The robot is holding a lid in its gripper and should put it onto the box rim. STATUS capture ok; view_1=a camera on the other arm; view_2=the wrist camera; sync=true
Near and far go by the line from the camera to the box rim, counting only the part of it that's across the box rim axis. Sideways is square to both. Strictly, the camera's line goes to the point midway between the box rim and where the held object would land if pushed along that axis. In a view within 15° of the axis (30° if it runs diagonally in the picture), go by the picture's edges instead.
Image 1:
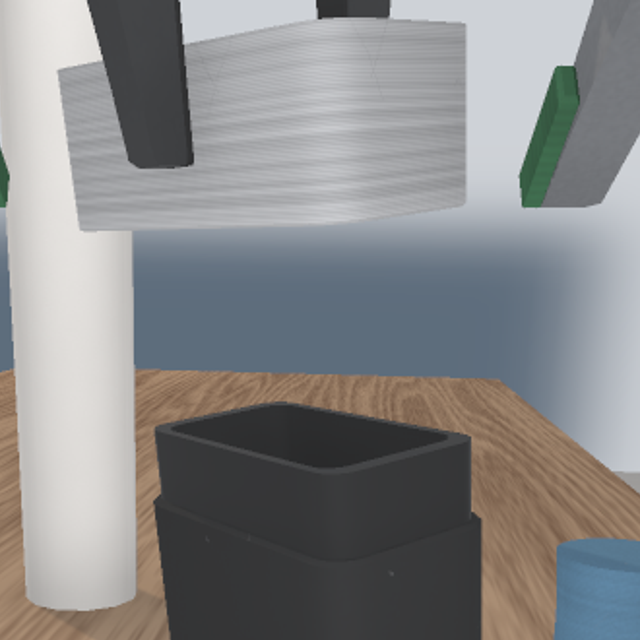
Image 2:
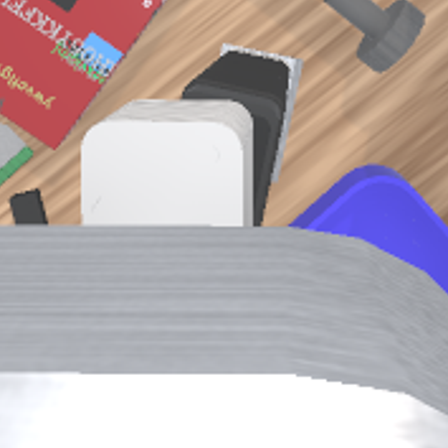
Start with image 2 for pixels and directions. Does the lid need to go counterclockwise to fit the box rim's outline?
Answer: No
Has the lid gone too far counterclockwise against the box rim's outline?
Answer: Yes
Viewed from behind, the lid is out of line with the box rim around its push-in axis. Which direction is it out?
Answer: Counterclockwise
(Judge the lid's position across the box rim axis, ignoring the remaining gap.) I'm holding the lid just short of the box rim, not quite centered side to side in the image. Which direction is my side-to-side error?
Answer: Leftward.
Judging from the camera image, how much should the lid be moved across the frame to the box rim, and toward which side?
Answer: 3 mm toward the right
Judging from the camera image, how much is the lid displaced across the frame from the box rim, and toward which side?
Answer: 3 mm toward the left
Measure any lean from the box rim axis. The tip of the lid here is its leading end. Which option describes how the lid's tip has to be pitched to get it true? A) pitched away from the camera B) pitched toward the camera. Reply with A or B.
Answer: A
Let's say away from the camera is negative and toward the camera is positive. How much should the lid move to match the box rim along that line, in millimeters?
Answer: -1 mm
